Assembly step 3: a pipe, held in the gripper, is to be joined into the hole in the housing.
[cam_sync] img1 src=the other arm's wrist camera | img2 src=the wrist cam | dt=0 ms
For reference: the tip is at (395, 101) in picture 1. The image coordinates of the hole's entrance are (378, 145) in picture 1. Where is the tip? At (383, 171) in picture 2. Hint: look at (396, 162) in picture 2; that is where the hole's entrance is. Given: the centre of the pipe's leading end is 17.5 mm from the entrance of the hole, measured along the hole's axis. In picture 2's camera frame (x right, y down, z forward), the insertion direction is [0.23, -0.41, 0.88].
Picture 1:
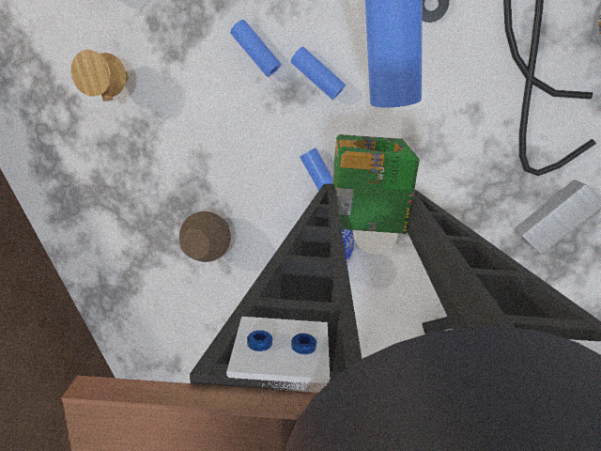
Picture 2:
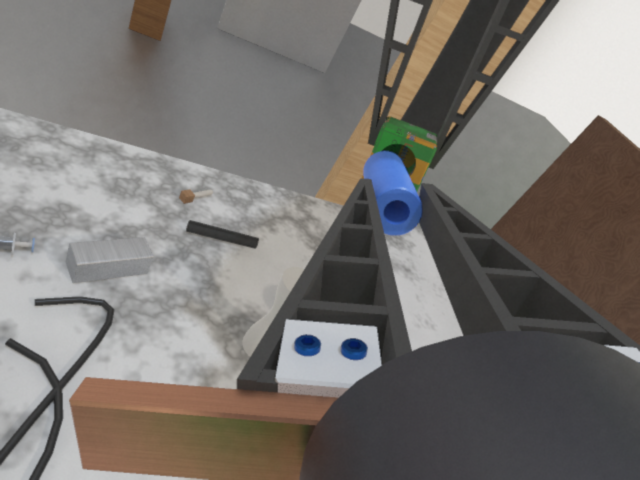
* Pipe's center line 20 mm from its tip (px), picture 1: (394, 46)
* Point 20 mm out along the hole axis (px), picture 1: (385, 94)
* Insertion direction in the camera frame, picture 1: [-0.06, 0.92, 0.39]
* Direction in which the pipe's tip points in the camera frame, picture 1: [0.12, 0.88, 0.45]
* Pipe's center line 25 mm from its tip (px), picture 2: (388, 187)
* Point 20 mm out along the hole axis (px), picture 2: (392, 173)
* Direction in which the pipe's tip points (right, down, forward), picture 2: [0.04, -0.41, 0.91]
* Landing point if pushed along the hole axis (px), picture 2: (387, 161)
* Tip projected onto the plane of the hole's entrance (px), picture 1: (389, 145)

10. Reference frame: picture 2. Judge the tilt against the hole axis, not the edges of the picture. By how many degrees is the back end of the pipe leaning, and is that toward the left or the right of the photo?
11°, toward the right.

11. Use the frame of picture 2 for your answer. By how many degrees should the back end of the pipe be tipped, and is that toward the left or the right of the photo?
11°, toward the left.

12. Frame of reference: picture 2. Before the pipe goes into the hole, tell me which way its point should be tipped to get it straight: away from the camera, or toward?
Toward

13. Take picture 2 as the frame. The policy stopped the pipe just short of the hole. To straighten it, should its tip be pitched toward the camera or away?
Its tip should be pitched toward the camera.

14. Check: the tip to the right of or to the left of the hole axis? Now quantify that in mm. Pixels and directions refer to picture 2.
5 mm left

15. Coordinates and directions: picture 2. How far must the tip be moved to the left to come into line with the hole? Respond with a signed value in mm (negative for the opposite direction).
-5

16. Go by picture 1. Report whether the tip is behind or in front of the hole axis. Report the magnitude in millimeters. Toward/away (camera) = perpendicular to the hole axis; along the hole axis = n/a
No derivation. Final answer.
2 mm behind

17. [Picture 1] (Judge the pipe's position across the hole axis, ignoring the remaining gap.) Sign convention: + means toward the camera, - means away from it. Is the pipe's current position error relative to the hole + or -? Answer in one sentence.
The error is -.

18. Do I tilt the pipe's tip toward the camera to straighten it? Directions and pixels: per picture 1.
Yes.
